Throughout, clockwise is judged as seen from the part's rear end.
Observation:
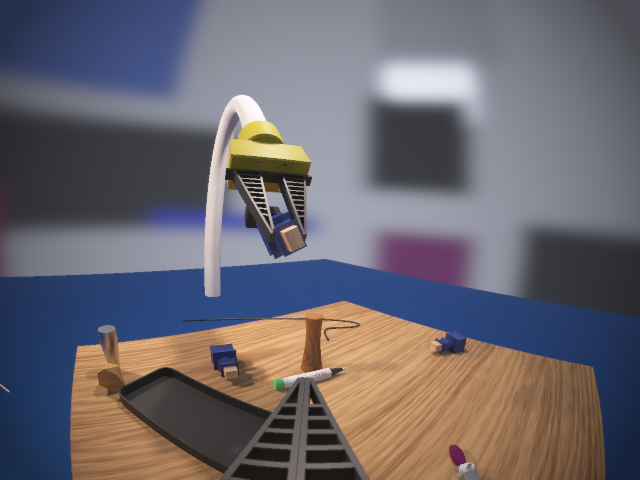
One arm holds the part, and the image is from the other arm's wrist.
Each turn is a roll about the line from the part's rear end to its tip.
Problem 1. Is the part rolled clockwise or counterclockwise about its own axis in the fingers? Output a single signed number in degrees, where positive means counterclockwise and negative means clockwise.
-27
